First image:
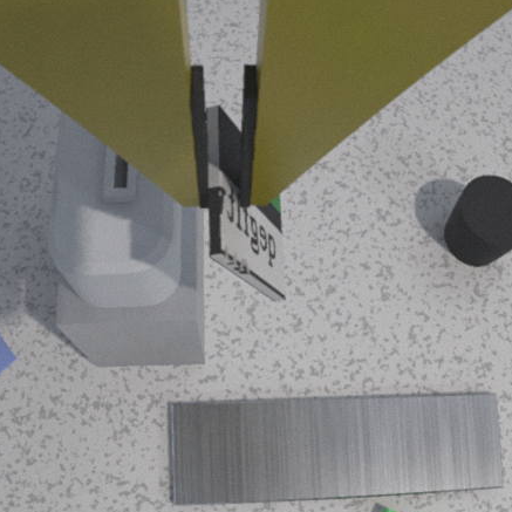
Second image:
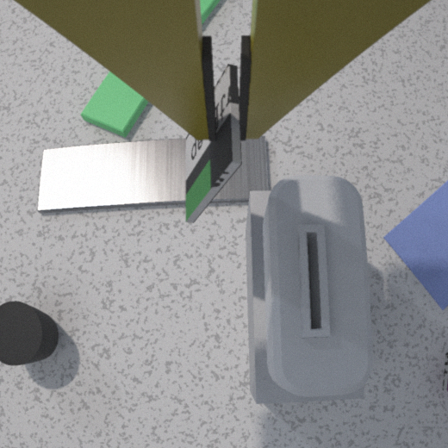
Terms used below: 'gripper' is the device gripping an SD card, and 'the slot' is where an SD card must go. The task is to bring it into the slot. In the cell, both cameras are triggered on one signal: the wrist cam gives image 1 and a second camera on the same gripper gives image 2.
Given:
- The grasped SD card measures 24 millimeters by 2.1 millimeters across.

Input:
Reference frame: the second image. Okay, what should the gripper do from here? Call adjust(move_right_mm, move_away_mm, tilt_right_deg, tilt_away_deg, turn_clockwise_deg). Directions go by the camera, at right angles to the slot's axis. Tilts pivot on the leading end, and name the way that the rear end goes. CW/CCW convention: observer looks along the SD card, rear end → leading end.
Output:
adjust(34.9, -20.1, -19, -9, 0)
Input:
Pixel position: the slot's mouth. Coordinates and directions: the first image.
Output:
x=122, y=136
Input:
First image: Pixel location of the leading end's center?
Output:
x=277, y=239
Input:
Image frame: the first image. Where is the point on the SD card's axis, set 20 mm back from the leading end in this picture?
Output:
x=241, y=204
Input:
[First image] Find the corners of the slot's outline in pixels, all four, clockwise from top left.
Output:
x=120, y=90, x=132, y=89, x=126, y=186, x=113, y=187
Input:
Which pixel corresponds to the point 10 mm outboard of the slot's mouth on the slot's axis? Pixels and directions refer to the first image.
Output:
x=115, y=109
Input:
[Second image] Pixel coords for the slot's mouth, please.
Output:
x=314, y=279
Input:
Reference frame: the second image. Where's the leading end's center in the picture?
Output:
x=189, y=178
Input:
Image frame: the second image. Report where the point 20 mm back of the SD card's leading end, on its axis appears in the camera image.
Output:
x=214, y=139
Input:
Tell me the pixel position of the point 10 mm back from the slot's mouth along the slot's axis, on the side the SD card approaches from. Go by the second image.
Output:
x=322, y=272
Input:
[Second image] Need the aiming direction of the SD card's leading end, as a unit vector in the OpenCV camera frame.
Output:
[-0.39, 0.23, 0.89]
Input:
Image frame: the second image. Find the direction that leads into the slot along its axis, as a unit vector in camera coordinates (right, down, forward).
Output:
[-0.04, 0.14, 0.99]
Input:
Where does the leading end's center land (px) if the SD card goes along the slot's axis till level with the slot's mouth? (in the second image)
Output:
x=190, y=182
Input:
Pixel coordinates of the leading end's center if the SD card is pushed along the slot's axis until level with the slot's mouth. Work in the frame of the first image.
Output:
x=276, y=245
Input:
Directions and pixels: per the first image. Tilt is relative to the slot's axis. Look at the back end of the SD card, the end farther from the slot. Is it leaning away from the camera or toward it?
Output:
Toward it
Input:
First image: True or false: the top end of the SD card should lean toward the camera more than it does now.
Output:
False
